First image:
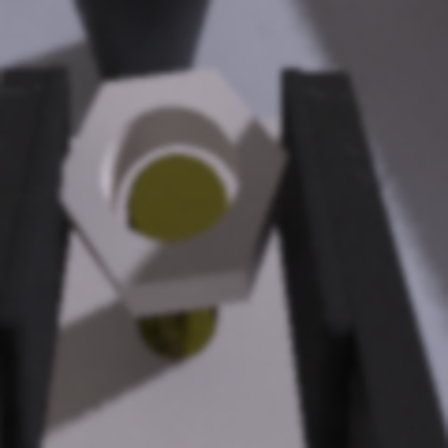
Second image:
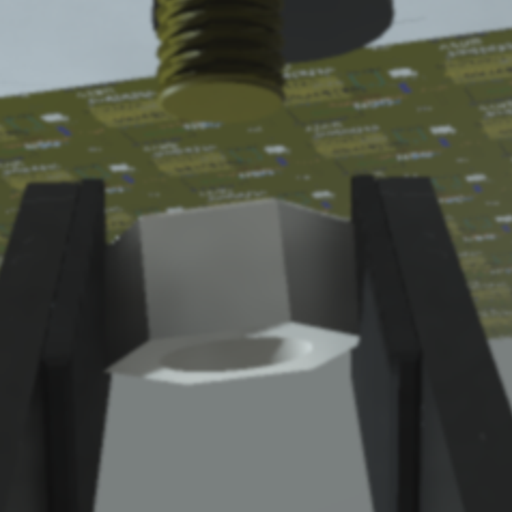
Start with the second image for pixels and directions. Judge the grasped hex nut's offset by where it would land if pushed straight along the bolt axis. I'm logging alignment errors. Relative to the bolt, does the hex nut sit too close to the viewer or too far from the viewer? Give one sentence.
It sits too close to the viewer.
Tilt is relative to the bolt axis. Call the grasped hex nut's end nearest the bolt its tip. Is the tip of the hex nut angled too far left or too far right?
Too far left
